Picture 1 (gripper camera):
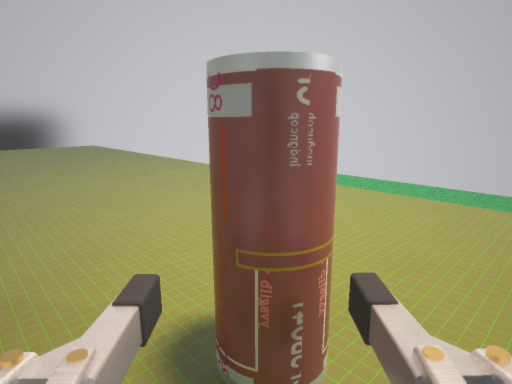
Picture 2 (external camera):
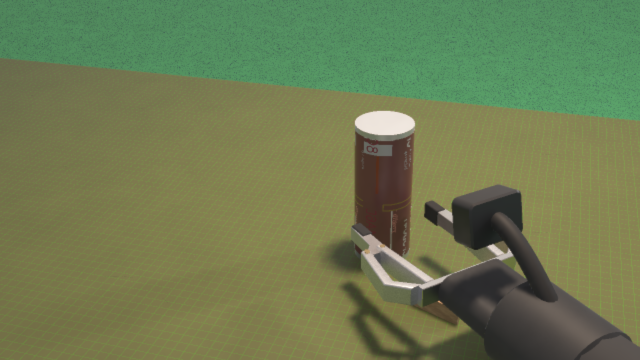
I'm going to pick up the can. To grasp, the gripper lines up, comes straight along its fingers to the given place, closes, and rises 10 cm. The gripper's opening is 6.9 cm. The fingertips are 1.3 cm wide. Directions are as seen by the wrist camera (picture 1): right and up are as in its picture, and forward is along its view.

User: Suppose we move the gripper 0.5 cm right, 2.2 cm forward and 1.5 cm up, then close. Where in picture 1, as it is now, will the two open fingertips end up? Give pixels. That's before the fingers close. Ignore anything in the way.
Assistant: (187, 243) and (345, 243)

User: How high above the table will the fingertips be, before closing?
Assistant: 6.0 cm

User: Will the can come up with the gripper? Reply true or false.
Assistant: true
